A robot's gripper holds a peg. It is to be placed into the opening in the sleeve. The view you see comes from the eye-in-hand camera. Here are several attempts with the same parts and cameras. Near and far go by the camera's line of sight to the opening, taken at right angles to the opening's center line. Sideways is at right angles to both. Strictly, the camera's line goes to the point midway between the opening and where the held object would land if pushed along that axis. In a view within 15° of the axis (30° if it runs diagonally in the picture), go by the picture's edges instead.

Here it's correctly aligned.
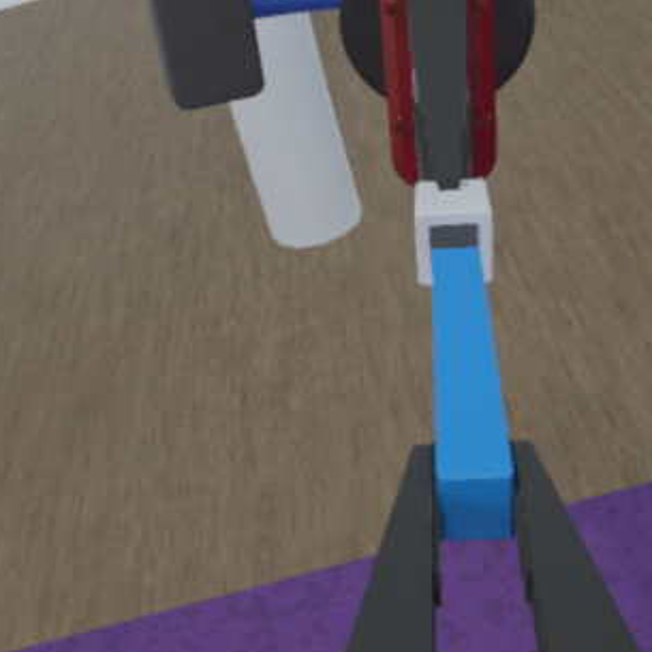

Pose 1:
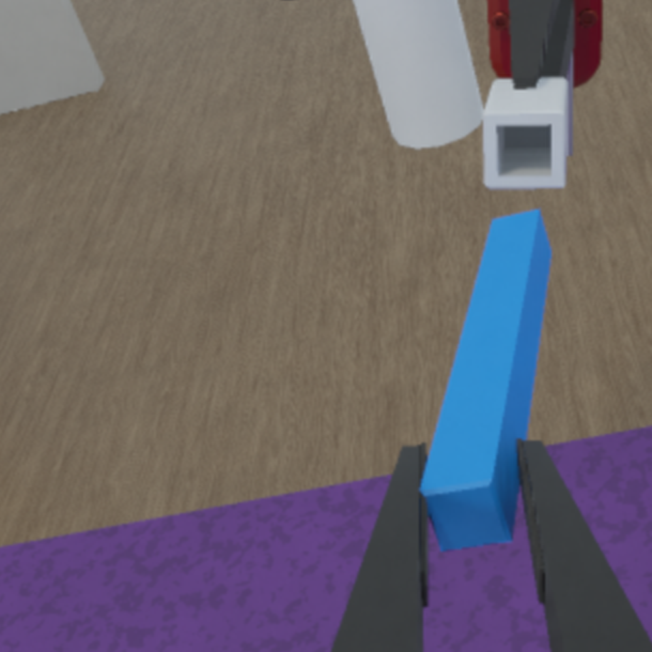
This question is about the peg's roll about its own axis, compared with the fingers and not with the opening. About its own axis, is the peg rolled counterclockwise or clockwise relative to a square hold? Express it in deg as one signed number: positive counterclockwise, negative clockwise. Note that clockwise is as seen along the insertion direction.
13.9
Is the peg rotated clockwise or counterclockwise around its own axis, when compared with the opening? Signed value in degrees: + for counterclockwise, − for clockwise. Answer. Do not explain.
14.1
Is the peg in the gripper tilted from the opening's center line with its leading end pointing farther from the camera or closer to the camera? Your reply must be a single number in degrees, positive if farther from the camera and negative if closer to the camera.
-1.3
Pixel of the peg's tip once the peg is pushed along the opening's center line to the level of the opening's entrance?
[524, 219]

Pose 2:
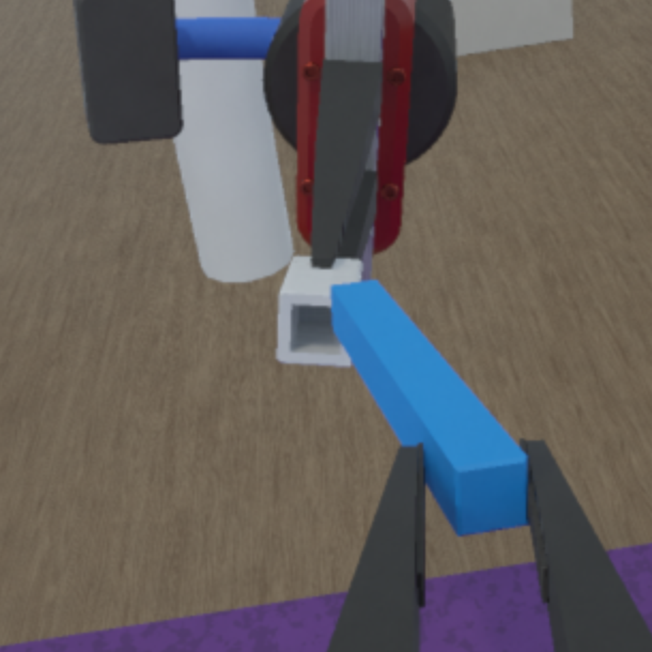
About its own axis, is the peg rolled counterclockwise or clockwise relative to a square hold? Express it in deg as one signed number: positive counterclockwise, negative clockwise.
0.2
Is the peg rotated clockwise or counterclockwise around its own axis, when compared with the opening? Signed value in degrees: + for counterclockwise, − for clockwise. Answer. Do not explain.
6.6
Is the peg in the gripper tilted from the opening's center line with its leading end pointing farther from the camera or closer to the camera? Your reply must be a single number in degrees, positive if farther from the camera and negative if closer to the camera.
6.1
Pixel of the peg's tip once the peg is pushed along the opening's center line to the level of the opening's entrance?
[356, 289]

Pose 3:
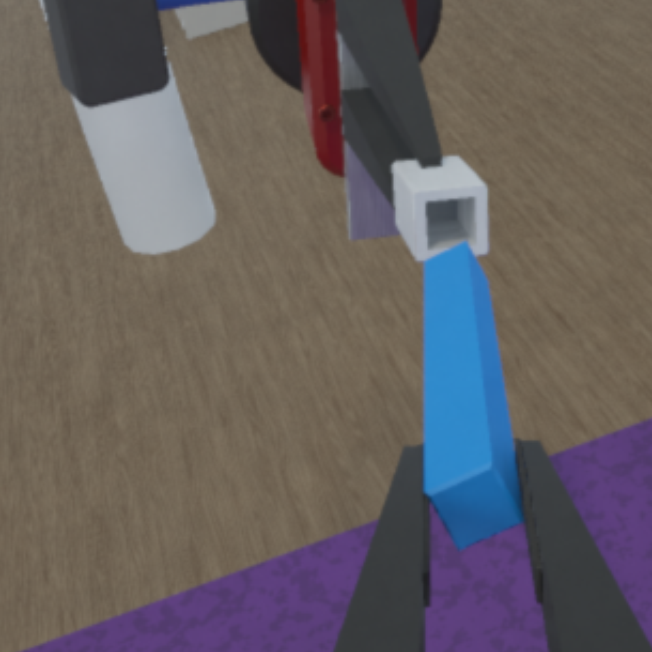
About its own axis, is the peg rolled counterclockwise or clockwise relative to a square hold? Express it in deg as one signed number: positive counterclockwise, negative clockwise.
24.2
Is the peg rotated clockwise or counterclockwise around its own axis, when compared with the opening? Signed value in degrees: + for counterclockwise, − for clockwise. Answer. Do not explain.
24.2
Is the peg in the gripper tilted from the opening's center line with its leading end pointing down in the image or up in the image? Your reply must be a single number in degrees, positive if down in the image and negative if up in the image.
-0.3
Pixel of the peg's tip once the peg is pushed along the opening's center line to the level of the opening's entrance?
[440, 245]

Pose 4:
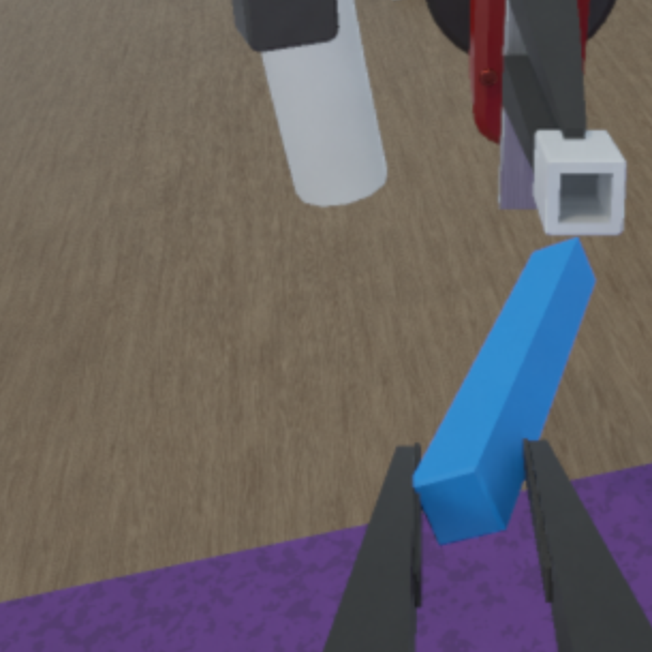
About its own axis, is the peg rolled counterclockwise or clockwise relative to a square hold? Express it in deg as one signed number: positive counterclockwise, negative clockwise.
20.9
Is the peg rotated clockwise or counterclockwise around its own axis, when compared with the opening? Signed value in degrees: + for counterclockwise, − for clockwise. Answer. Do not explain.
24.1
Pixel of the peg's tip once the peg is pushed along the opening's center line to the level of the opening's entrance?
[557, 242]

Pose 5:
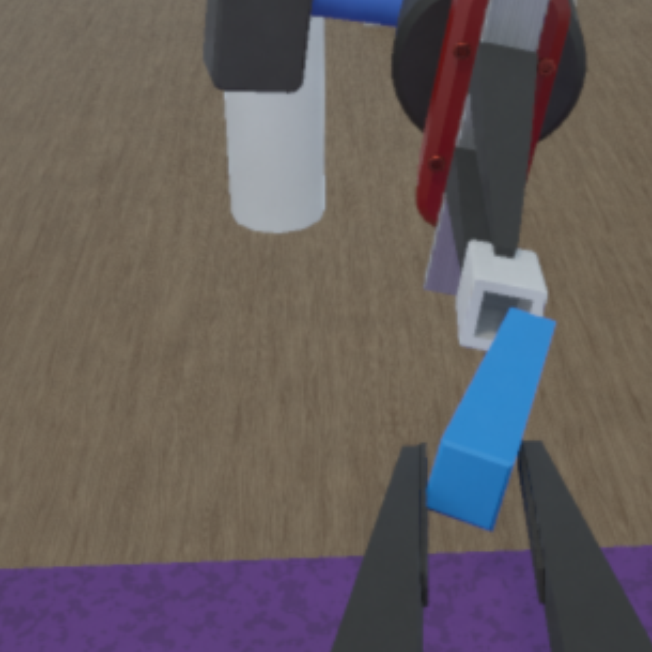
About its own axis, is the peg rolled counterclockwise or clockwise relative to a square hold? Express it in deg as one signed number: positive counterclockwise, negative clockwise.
-19.3
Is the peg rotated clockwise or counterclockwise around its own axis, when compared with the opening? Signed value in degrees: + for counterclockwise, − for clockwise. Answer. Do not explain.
-3.8
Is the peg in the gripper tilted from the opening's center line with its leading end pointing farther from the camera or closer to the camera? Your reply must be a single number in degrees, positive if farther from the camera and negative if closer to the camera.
11.8
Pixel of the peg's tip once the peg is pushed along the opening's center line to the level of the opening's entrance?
[521, 310]

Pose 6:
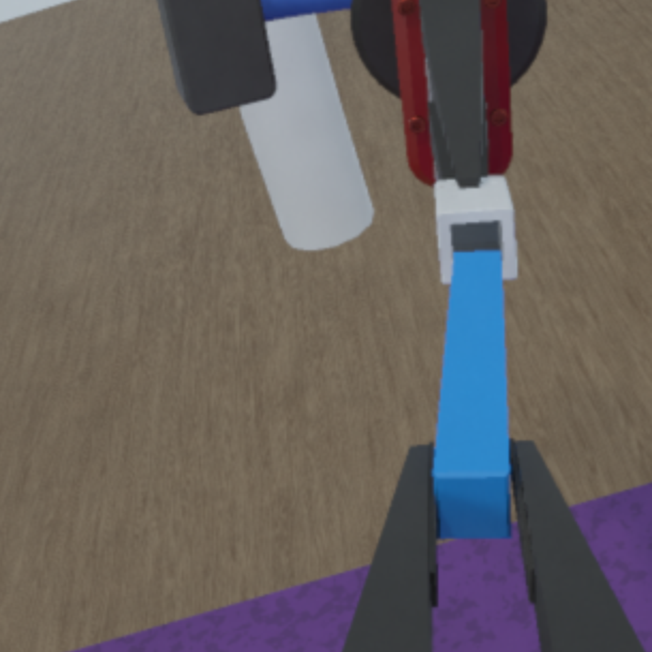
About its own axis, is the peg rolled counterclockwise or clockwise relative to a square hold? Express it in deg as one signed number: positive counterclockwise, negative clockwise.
0.0
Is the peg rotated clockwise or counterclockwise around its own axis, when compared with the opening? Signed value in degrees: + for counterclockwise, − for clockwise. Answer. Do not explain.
-1.5
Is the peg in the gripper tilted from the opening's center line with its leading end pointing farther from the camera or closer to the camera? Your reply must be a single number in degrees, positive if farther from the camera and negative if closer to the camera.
1.0
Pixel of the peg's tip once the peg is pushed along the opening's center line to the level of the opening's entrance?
[475, 254]

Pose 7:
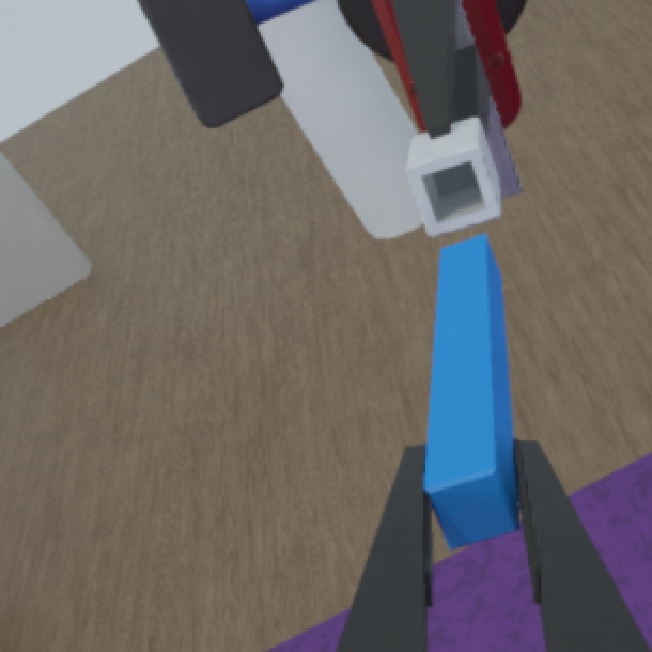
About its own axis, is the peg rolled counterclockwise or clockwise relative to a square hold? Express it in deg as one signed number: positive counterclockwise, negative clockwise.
17.5
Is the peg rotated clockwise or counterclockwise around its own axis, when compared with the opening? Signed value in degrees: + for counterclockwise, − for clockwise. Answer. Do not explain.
2.2
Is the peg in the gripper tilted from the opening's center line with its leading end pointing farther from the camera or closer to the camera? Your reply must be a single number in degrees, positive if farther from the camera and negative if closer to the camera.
0.0
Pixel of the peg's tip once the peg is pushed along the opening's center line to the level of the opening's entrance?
[471, 243]
